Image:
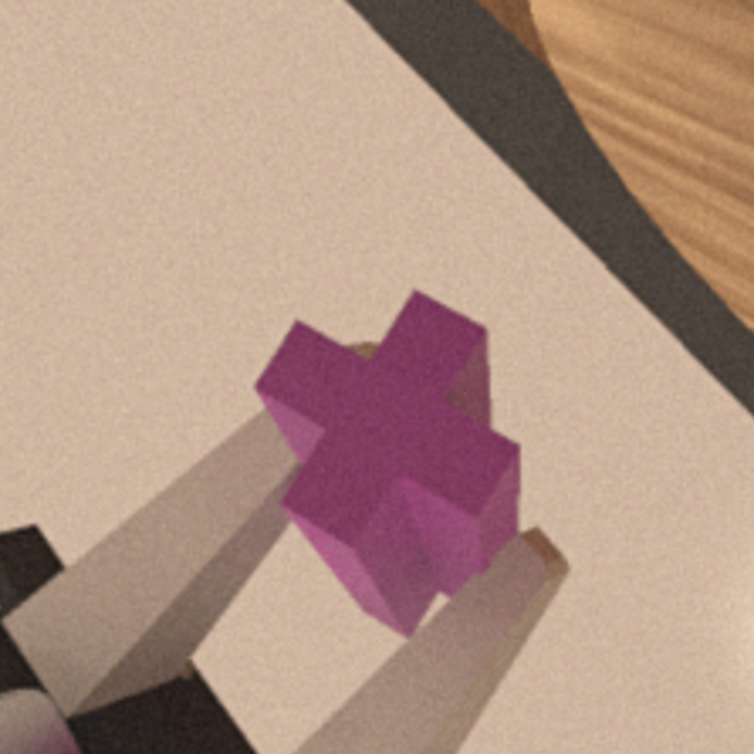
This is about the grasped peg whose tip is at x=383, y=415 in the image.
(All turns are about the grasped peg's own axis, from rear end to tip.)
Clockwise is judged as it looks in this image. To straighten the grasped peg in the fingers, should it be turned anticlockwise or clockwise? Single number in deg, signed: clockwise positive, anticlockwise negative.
20
